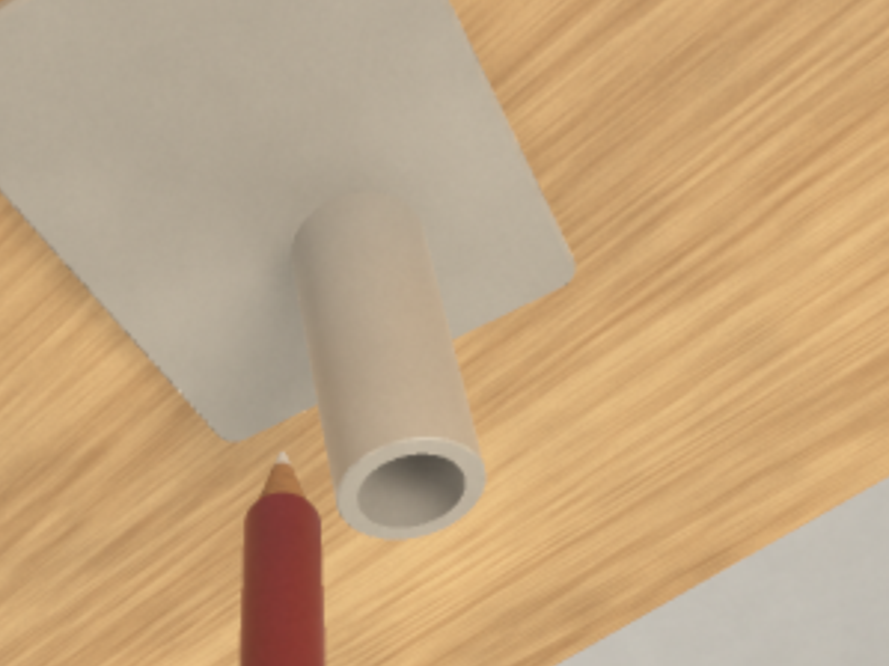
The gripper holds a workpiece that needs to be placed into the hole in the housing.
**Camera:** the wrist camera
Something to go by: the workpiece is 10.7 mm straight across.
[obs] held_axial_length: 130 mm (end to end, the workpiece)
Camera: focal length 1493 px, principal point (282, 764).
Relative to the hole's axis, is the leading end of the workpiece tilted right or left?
right

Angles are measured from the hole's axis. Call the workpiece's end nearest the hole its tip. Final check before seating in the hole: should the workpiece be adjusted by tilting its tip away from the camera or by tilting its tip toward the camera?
It should be adjusted by tilting its tip 19° toward the camera.

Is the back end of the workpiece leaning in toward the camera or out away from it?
toward

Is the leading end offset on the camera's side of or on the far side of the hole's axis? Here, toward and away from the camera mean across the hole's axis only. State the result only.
camera's side

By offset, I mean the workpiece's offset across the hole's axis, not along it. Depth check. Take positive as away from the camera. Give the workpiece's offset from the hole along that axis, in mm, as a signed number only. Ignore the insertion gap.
-22

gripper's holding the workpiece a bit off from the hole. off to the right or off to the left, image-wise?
to the left

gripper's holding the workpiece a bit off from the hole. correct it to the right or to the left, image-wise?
to the right
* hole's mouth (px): (411, 492)
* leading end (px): (282, 455)
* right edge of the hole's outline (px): (465, 480)
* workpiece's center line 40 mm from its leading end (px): (282, 613)
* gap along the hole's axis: 7 mm
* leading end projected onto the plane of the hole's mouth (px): (277, 422)
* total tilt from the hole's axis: 19°
